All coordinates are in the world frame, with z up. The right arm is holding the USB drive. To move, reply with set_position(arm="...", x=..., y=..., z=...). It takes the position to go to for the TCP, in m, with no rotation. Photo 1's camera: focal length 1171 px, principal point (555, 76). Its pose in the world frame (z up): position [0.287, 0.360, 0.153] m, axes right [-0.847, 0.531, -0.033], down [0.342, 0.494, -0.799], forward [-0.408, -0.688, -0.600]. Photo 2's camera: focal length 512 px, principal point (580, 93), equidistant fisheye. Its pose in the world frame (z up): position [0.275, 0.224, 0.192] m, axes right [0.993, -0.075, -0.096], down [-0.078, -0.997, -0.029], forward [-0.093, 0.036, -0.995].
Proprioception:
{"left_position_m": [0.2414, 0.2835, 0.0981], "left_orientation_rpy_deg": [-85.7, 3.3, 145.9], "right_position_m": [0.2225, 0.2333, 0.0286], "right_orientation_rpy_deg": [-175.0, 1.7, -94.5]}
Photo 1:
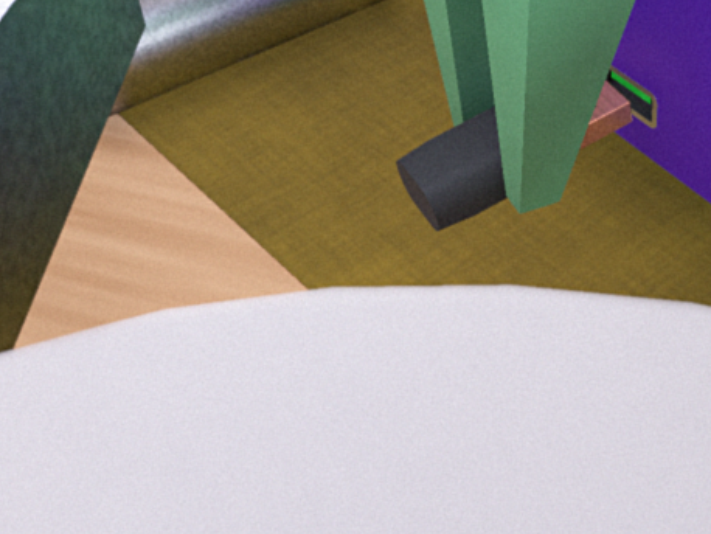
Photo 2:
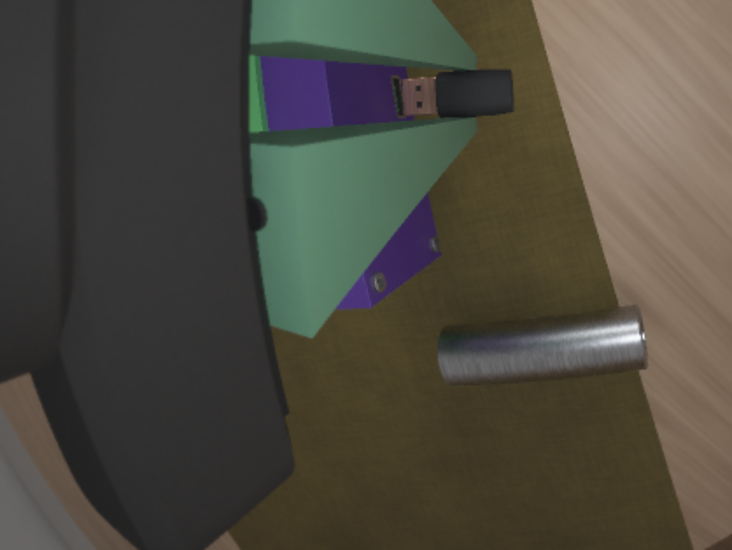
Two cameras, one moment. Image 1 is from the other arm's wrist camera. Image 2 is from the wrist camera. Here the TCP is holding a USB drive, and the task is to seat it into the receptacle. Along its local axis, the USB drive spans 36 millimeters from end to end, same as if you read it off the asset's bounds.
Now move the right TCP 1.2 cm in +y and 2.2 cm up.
set_position(arm="right", x=0.2225, y=0.2453, z=0.0506)
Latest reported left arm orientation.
[-85.7, 3.3, 145.9]
